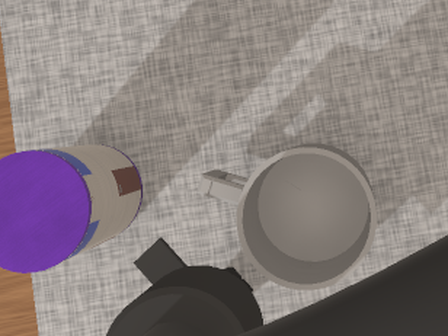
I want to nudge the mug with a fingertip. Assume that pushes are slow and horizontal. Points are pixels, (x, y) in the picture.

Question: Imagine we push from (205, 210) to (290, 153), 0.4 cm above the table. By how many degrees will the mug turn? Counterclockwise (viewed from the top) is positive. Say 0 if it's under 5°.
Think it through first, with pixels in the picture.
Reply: In the picture, it goes mostly right.
The center of mass is at (302, 206). Projected to the push's height, it's at (305, 202).
The push's line passes above the center of mass.
Pushing right, above the center of mass, turns it clockwise.
Answer: -34
